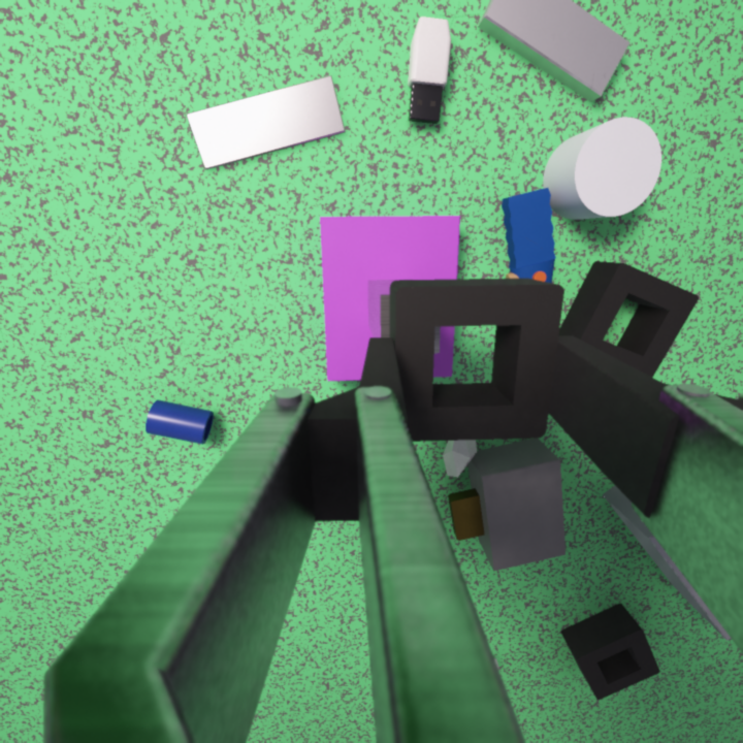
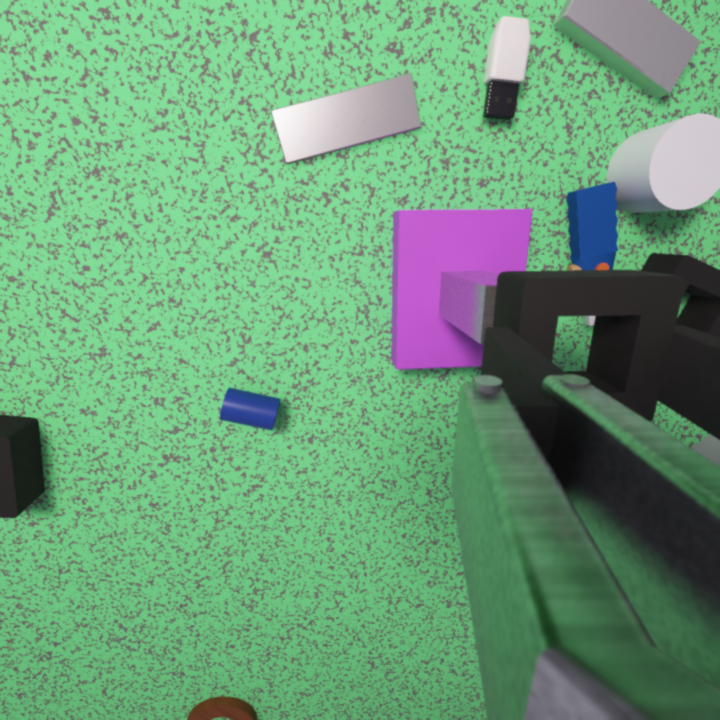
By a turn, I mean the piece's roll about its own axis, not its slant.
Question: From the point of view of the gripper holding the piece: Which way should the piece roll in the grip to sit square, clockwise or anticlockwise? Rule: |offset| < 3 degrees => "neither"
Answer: neither
